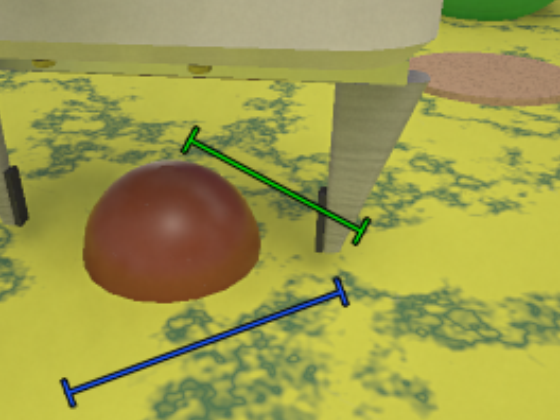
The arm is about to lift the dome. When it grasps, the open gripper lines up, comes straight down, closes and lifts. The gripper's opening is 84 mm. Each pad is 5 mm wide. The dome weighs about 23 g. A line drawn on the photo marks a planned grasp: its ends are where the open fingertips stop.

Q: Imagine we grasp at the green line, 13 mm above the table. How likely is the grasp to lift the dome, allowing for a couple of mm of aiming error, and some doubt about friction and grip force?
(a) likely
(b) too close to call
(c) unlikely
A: c
